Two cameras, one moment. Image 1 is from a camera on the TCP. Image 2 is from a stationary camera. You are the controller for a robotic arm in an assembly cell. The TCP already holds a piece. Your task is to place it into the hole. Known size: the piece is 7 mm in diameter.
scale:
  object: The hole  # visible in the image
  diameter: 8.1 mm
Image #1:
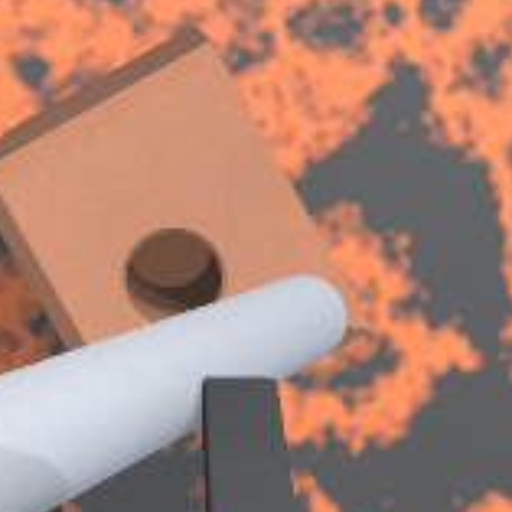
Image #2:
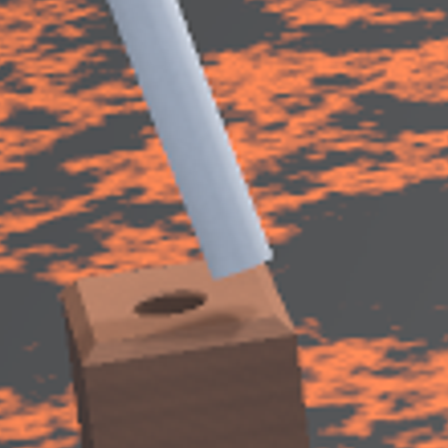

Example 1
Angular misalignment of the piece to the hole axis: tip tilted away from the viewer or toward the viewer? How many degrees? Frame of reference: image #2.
12° toward

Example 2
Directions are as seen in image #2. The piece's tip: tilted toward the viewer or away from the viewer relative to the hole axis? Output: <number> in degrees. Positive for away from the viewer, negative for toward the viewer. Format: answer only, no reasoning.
-12

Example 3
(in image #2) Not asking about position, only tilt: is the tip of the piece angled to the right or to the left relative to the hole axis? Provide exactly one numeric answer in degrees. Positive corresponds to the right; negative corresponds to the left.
+13

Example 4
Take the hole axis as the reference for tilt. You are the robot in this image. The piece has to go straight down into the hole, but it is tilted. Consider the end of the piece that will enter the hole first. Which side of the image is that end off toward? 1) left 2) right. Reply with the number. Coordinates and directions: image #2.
2

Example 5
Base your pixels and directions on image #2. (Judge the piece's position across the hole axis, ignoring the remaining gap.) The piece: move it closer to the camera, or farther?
Farther

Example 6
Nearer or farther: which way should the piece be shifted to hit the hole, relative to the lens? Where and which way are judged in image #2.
Farther
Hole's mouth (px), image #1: [173, 280]
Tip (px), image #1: [304, 318]
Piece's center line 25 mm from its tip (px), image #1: [227, 352]
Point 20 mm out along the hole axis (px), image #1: [178, 324]
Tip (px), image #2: [242, 267]
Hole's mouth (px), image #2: [168, 302]
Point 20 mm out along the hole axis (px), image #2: [145, 129]
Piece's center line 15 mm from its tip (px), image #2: [194, 138]
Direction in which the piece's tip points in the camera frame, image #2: [0.34, 0.93, 0.11]
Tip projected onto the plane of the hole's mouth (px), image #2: [247, 310]
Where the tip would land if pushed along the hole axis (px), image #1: [299, 307]

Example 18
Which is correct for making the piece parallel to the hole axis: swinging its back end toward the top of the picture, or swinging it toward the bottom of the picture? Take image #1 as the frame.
Down

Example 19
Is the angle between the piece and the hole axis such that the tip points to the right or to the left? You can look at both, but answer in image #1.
Right

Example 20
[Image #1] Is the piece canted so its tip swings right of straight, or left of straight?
Right
